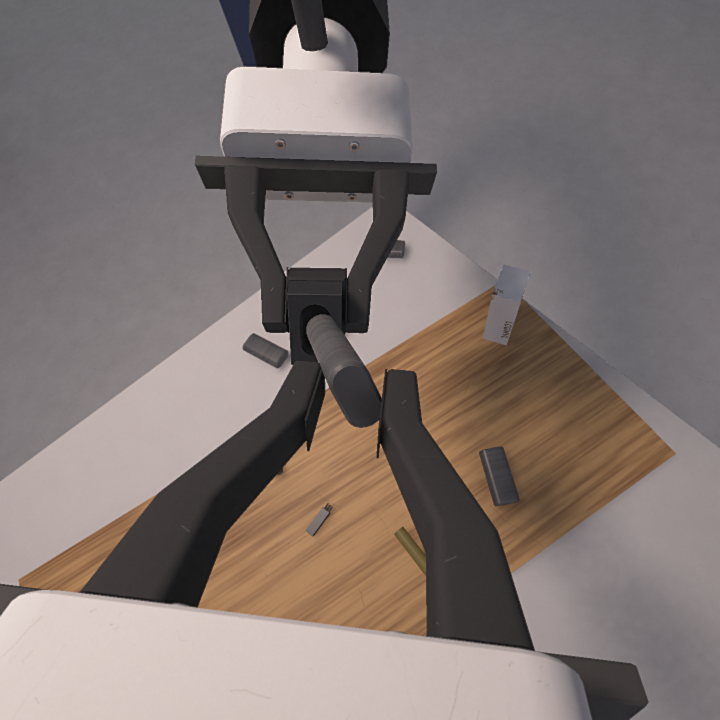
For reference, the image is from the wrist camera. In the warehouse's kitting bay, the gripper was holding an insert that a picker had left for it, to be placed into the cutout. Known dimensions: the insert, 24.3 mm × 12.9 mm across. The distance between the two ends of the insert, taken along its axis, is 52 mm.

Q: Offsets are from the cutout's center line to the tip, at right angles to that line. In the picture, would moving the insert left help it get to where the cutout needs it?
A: Yes
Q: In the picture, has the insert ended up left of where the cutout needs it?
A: No
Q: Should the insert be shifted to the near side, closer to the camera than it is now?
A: No
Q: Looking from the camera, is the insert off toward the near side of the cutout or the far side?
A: Near side
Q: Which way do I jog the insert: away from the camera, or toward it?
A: away
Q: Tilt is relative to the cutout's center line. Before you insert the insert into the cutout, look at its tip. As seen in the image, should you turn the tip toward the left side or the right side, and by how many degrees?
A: The right side, 11 degrees
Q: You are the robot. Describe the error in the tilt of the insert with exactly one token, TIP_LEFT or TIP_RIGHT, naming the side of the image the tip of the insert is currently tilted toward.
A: TIP_LEFT
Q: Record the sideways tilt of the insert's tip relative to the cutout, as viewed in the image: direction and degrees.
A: Left, 11°
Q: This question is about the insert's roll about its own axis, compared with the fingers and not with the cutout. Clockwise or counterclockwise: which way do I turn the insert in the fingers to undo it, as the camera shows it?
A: clockwise
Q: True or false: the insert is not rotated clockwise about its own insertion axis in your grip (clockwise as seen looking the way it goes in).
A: True
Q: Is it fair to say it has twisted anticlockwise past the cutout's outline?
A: Yes
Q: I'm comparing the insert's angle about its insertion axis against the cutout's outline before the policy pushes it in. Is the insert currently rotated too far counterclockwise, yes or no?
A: Yes.
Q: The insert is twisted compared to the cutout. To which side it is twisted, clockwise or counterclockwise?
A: Counterclockwise
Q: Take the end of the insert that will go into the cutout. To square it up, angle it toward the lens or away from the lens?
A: Toward the lens
